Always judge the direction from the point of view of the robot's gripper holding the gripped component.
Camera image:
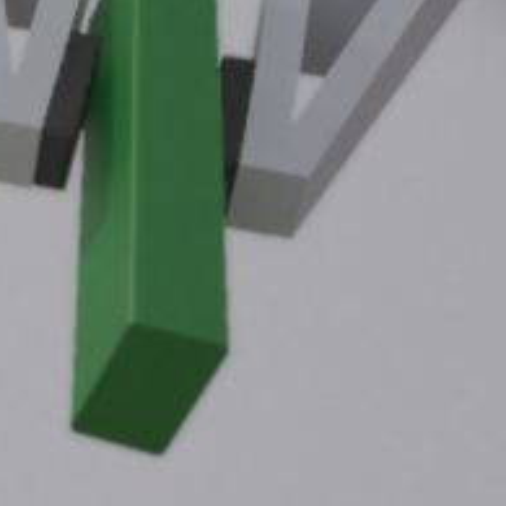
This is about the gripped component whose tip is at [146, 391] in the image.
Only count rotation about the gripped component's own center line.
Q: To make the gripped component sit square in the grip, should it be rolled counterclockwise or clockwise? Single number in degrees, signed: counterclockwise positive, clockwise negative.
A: -11
